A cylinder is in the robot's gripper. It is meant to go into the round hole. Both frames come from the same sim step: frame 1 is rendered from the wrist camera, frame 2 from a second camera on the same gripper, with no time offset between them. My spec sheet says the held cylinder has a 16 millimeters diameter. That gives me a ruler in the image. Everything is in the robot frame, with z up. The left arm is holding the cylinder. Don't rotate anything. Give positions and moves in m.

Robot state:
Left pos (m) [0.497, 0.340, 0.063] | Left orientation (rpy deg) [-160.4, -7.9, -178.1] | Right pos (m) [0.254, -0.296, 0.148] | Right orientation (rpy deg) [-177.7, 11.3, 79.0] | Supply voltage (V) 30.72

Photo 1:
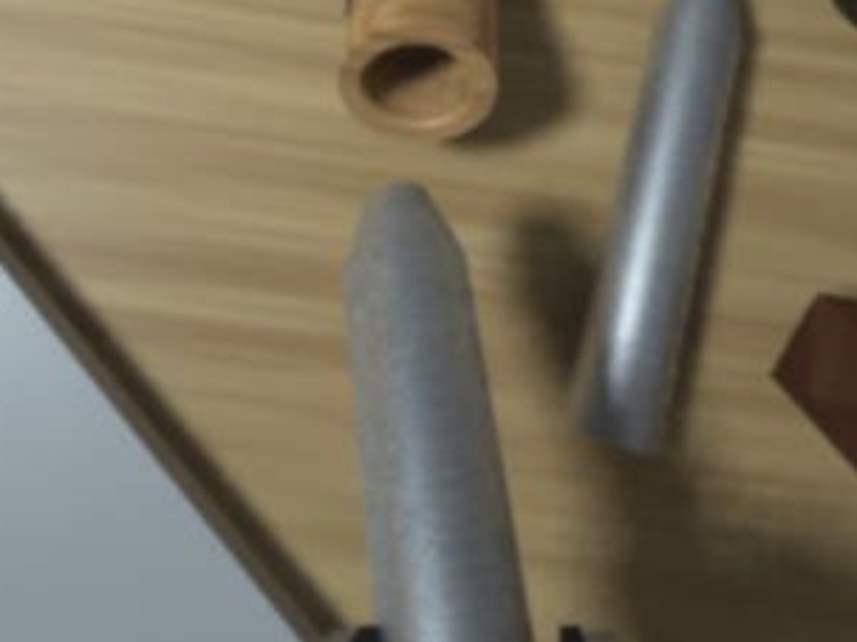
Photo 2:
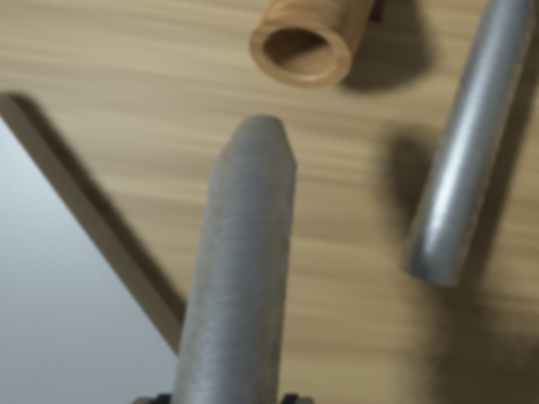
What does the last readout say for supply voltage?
30.72 V
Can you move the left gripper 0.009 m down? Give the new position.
[0.497, 0.340, 0.054]
